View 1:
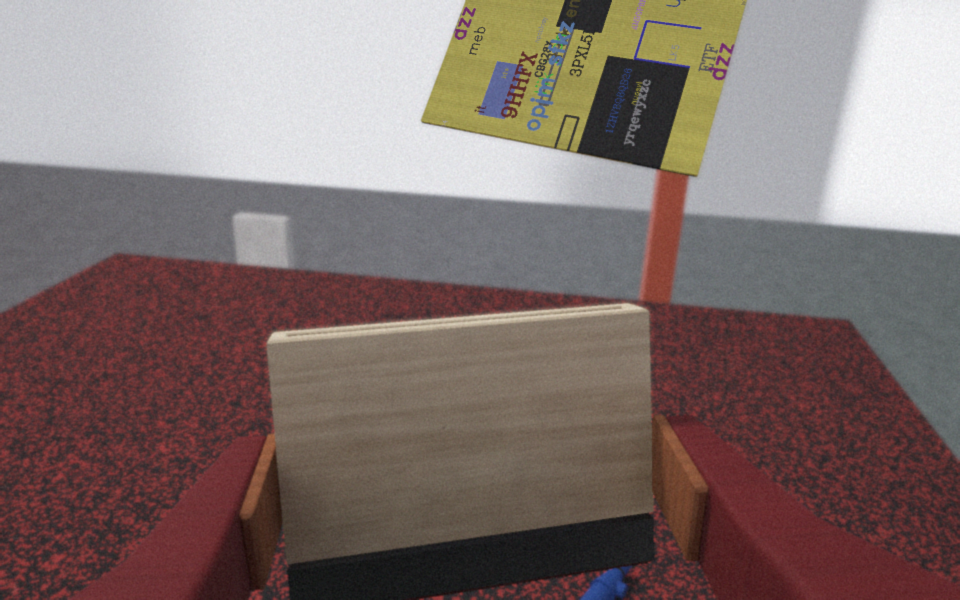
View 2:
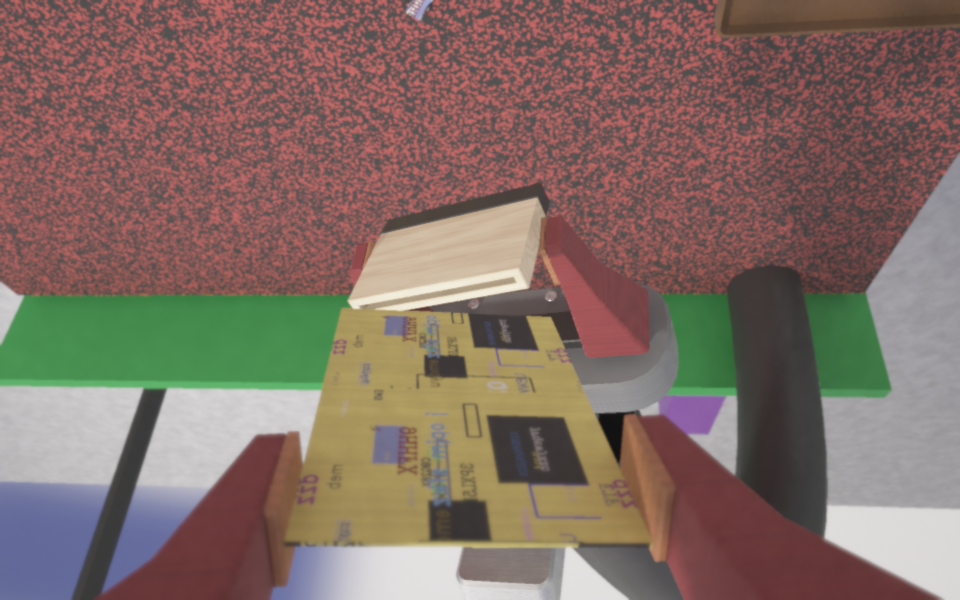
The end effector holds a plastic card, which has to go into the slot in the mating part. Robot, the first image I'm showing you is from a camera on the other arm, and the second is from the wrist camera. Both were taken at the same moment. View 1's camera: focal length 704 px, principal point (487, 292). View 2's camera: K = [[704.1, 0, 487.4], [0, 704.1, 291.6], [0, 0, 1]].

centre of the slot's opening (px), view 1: (463, 320)
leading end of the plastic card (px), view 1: (550, 148)
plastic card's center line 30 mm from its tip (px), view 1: (595, 10)
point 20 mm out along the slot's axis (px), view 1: (456, 196)
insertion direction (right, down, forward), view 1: [0.05, 0.99, 0.13]
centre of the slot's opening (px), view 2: (433, 295)
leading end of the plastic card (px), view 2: (448, 313)
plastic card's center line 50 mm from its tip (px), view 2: (459, 415)
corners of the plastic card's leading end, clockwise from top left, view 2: (347, 307), (545, 316), (545, 319), (347, 310)
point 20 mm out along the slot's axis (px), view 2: (416, 342)
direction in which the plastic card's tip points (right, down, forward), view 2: [-0.10, -0.36, 0.93]
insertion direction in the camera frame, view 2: [0.20, -0.68, 0.71]
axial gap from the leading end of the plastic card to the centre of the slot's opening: 28.3 mm
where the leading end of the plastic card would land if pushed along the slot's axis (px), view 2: (471, 244)
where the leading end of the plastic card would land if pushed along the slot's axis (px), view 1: (556, 298)
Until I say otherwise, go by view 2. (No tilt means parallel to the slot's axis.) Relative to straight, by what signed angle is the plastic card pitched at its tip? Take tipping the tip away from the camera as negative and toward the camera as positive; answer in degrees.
-27°
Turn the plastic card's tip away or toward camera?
toward
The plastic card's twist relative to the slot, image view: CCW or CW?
CW
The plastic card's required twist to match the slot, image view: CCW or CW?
CCW
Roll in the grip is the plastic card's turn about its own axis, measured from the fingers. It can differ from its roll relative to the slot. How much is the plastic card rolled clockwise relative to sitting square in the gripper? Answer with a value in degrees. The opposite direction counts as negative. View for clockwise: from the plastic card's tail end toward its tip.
+5
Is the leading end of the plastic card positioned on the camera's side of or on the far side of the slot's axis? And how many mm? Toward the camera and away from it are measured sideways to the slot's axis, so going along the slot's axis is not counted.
camera's side, 25.5 mm
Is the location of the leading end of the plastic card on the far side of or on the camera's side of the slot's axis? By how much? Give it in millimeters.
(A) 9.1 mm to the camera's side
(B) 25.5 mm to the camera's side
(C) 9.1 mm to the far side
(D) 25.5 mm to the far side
B
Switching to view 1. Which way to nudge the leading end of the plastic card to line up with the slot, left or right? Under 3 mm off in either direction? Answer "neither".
left
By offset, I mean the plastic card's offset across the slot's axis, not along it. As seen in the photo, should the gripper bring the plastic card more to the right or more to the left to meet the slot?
It should bring it more to the left.
